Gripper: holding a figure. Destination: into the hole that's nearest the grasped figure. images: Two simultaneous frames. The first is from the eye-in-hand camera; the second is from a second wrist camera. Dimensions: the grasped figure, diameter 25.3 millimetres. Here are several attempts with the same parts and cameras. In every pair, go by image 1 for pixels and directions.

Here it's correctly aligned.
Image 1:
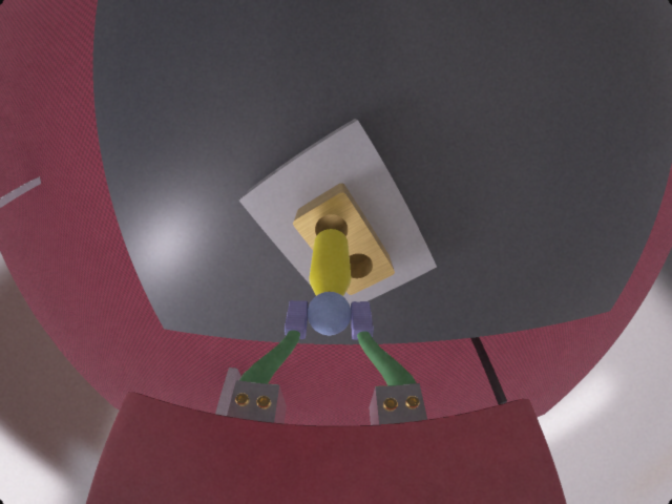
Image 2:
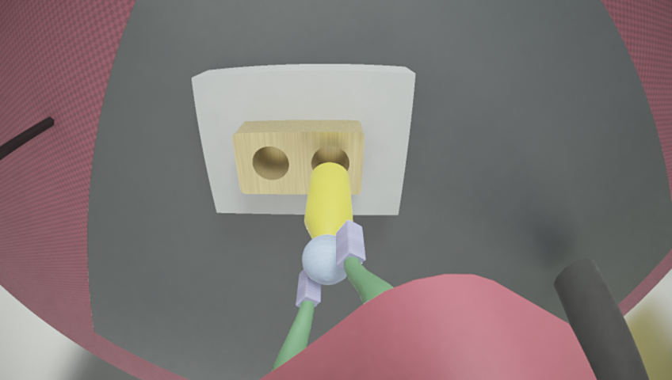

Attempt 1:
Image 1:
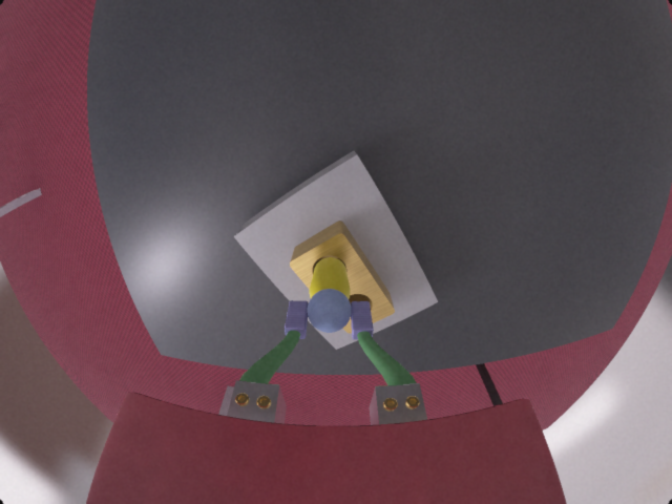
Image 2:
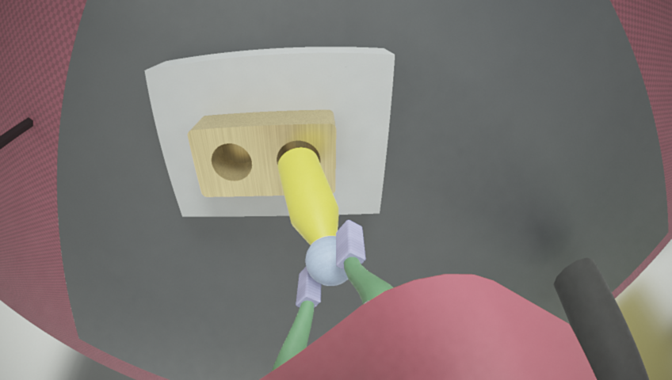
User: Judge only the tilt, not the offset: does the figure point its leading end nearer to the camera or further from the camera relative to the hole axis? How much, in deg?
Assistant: further, 17 degrees
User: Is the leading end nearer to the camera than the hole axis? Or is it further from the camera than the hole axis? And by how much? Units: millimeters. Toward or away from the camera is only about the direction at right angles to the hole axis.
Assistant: 0 mm
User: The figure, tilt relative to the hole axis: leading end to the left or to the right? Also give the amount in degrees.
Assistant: 0 degrees
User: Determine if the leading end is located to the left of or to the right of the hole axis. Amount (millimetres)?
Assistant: right, 1 mm

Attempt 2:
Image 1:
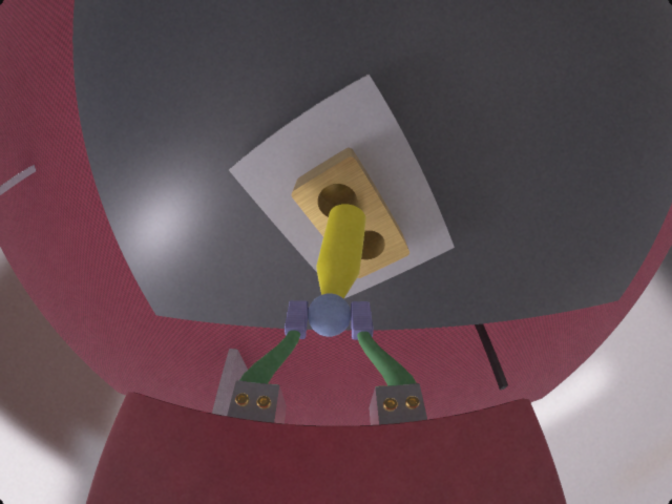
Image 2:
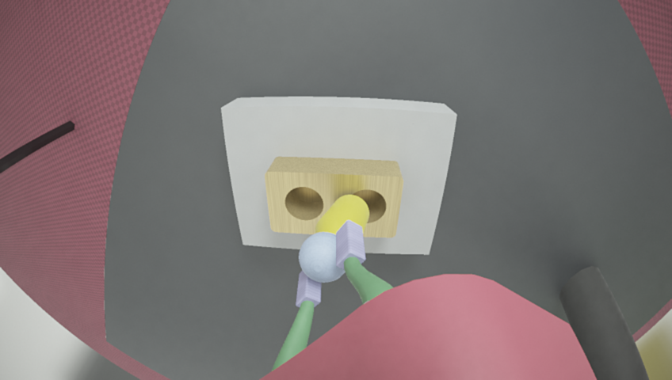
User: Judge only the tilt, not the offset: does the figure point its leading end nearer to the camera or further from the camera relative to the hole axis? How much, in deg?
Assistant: nearer, 16 degrees
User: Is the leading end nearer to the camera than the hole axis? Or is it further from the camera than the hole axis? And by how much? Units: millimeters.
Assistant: further, 9 mm
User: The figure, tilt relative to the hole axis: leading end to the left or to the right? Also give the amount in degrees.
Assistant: right, 10 degrees
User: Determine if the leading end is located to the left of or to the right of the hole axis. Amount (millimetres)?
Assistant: right, 6 mm
